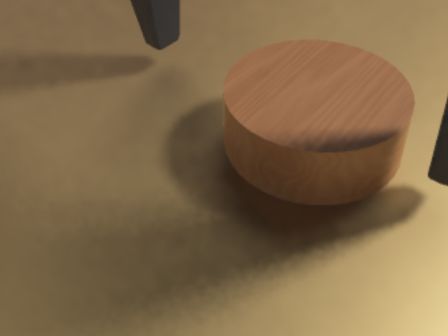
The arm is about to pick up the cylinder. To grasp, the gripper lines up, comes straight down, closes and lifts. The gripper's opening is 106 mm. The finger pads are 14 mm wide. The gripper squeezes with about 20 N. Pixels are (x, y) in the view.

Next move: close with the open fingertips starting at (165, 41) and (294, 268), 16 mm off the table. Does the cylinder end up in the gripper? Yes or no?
No
